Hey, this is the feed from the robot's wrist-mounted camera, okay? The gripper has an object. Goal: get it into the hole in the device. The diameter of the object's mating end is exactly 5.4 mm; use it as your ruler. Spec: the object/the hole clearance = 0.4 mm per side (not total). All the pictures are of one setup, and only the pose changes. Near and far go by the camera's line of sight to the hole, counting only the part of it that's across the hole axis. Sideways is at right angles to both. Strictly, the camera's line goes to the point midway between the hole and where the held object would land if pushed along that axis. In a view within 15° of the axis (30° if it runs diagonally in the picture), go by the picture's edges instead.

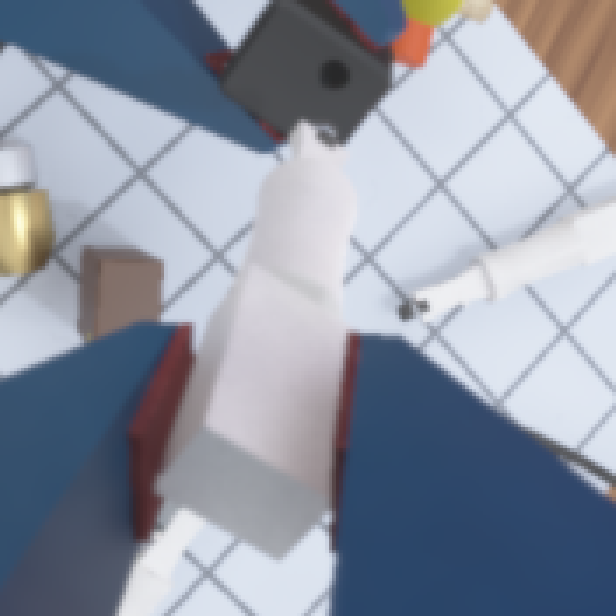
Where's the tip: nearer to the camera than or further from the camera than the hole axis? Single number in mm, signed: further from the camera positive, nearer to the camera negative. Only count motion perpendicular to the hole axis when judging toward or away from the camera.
4
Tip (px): (323,132)
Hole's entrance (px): (334,74)
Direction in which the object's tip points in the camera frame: [0.05, -0.43, 0.90]

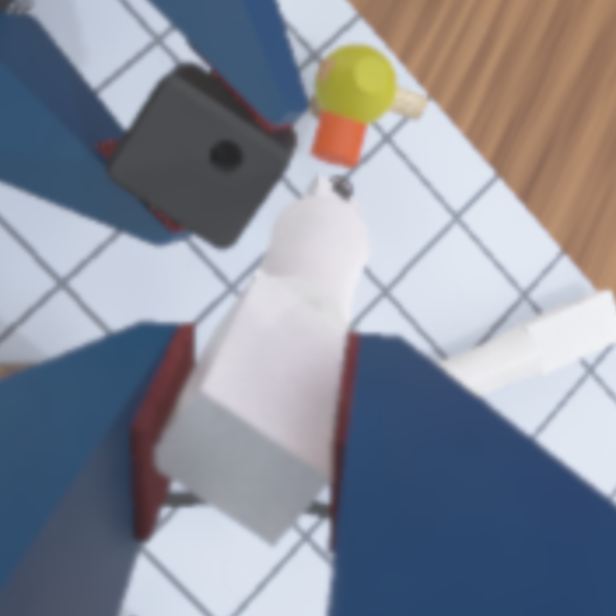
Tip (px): (339,189)
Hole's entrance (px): (226,156)
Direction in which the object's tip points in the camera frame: [0.09, -0.30, 0.95]

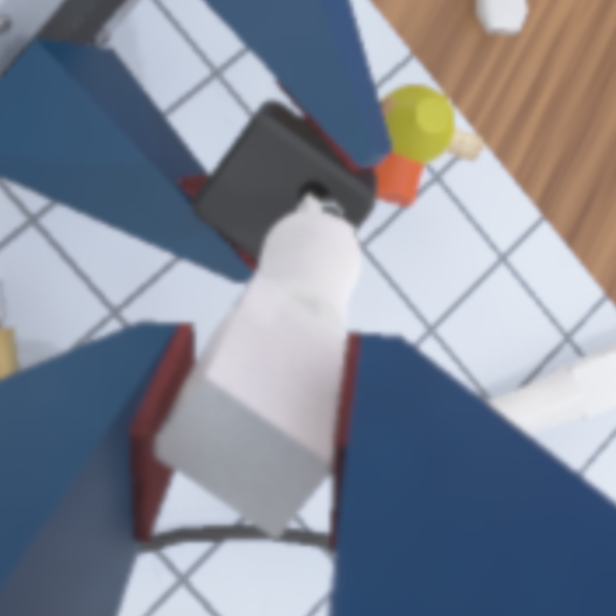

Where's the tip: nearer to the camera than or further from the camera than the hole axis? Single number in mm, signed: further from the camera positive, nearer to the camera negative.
2
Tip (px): (328,212)
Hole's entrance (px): (313,196)
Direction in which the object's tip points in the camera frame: [0.06, -0.24, 0.97]

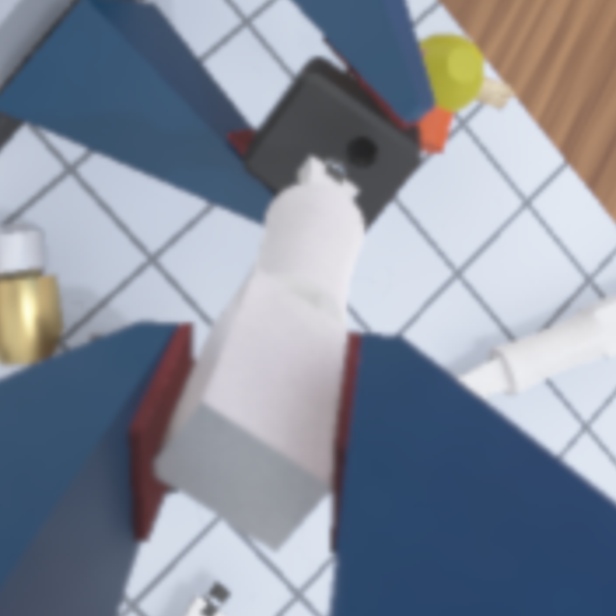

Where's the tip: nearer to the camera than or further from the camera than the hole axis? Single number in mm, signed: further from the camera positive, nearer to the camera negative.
2
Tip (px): (331,171)
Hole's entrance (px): (362,152)
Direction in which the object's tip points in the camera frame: [0.07, -0.34, 0.94]

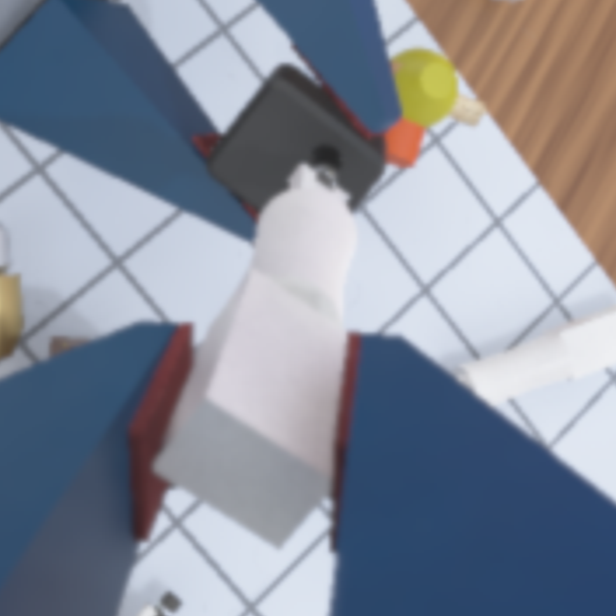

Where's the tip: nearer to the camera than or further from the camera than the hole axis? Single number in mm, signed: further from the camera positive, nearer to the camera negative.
1
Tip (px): (322,178)
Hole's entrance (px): (325,160)
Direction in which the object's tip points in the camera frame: [0.05, -0.33, 0.94]
